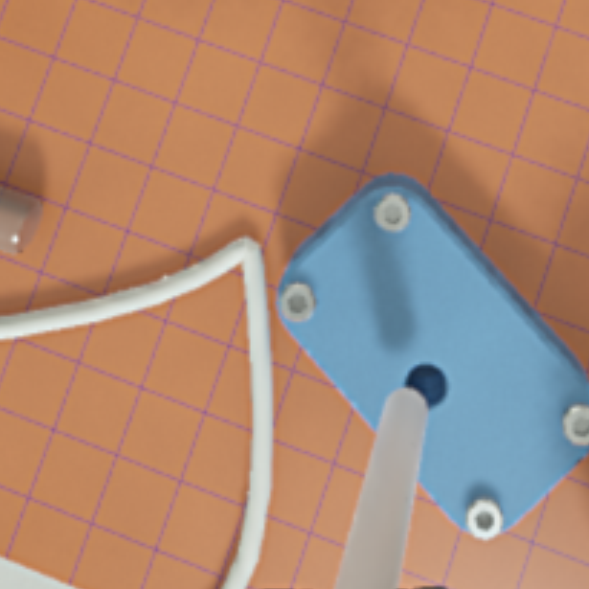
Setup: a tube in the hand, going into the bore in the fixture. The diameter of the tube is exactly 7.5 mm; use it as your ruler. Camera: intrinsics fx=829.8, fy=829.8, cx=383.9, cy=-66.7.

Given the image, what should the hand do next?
Tilt the tube's rear end 6 degrees right, pivoting on its tip. Move the tube 3.6 mm right and 0.5 mm closer to the camera. Then slide it straight in.
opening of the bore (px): x=426, y=386
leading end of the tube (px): x=406, y=411
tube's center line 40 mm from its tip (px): x=370, y=570
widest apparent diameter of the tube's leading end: 46 px
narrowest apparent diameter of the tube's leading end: 42 px
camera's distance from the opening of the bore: 17.1 cm
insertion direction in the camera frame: [0.03, 0.09, 1.00]
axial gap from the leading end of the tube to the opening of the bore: 8.3 mm
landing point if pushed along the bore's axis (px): x=406, y=389
